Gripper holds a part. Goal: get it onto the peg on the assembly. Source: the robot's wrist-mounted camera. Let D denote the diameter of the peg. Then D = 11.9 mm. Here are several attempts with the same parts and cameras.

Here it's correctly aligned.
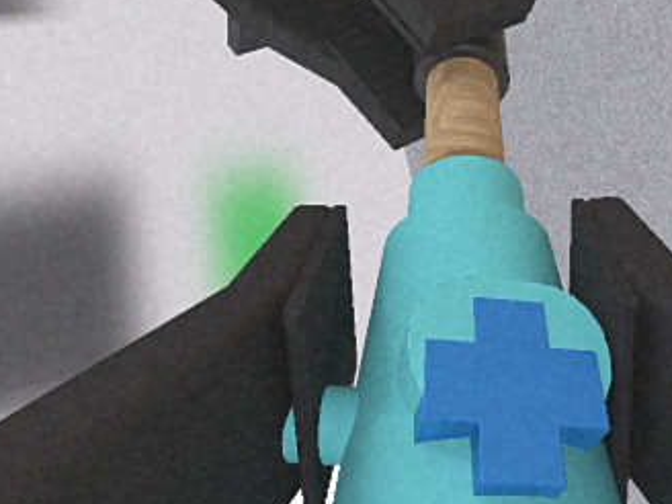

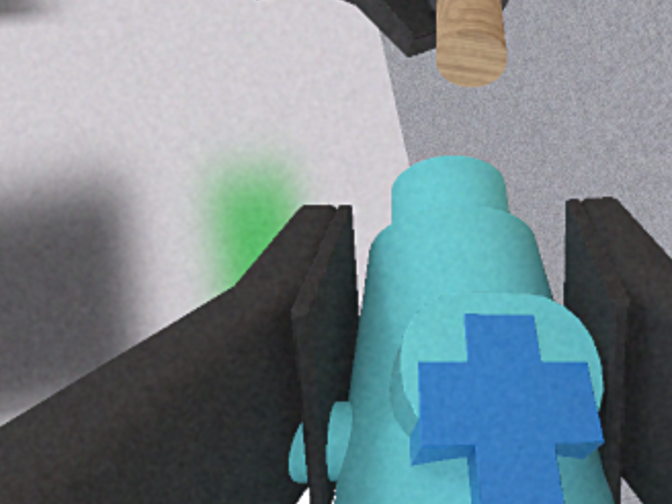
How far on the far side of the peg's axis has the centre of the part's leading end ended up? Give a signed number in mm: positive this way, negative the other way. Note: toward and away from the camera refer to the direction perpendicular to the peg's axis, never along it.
2.7
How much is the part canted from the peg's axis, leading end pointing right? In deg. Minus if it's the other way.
-3
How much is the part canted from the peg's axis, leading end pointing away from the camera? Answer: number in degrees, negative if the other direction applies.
-4
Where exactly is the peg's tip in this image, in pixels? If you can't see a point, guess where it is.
[471, 60]

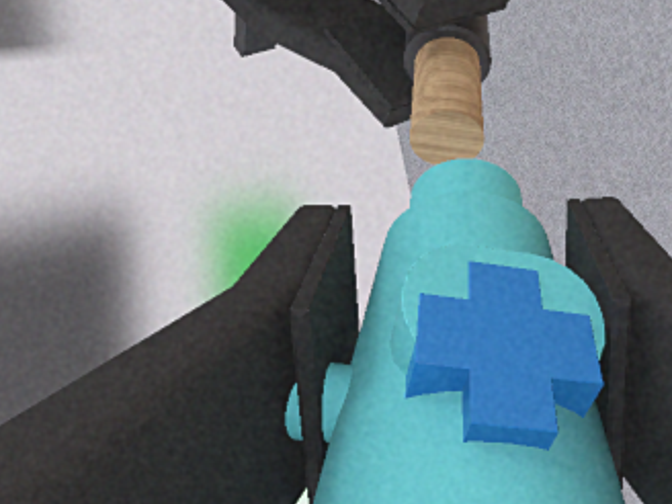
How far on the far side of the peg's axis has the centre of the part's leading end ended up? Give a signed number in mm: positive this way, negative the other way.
0.0
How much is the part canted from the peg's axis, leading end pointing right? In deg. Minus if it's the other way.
1
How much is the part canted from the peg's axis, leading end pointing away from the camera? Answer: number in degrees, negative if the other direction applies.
5
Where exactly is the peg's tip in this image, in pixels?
[447, 139]

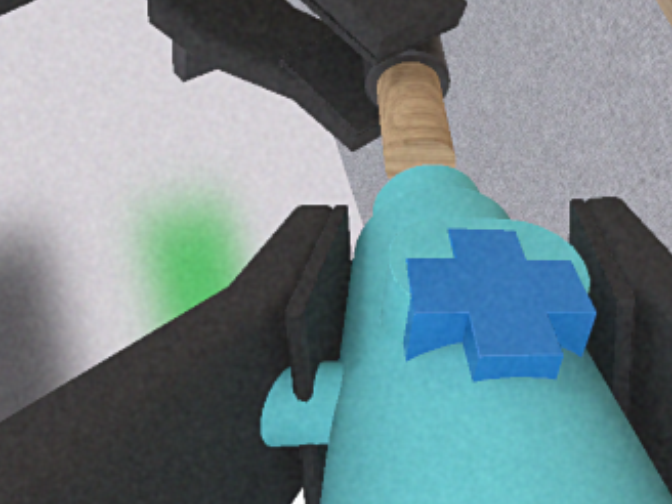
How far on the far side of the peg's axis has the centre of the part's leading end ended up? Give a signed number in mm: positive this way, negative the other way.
-5.1
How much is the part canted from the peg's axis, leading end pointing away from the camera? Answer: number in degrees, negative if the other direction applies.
16
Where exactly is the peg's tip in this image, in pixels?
[420, 165]

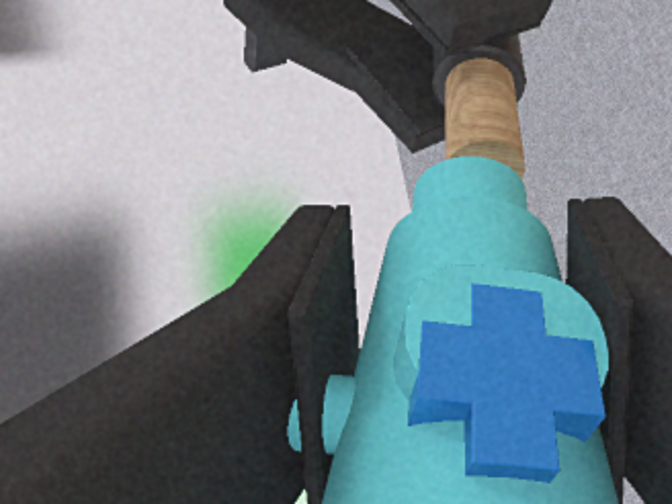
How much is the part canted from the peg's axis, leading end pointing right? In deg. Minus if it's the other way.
2
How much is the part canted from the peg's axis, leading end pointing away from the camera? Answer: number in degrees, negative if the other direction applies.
0
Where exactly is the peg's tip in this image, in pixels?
[485, 170]

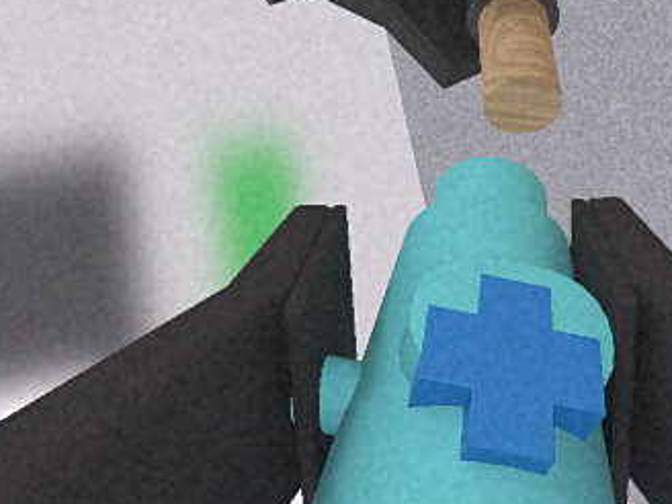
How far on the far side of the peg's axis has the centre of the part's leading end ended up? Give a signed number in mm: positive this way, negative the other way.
5.2
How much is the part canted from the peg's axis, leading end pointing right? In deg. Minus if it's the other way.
6
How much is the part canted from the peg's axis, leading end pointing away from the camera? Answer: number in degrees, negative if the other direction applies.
9
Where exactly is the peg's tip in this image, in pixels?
[523, 107]

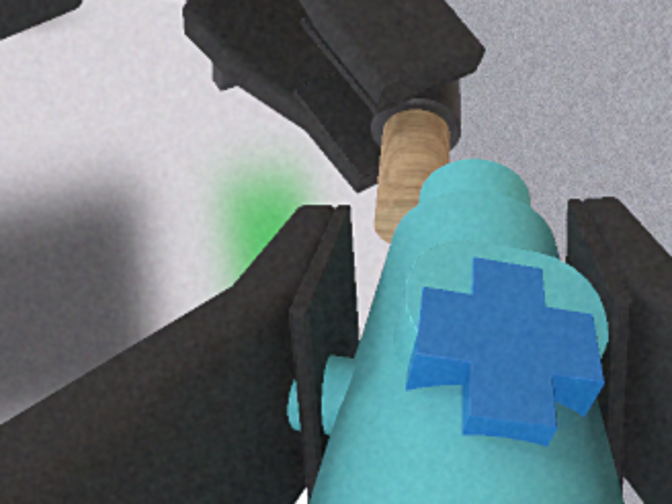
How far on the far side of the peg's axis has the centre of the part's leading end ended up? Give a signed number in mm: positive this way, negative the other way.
-9.1
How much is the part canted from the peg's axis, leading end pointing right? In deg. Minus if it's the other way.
3
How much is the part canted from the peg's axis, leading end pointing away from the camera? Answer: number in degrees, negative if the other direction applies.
9
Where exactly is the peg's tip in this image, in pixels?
[412, 226]

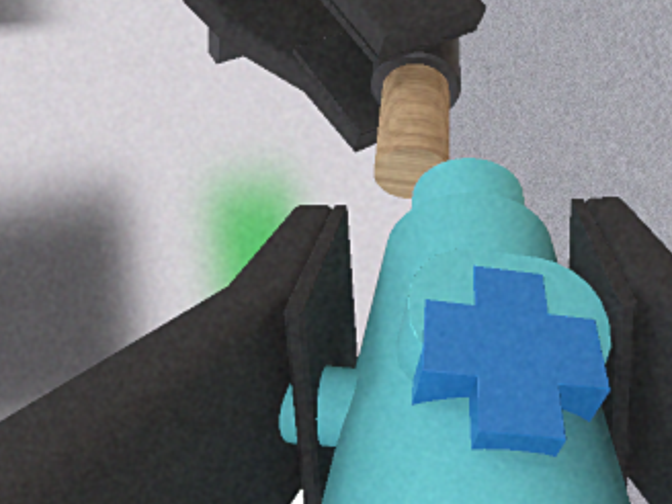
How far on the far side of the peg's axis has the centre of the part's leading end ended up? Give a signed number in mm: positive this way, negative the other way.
-3.8
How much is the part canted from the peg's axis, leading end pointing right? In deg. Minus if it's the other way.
1
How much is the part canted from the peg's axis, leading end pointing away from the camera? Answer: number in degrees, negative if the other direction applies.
6
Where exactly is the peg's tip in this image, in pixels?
[411, 174]
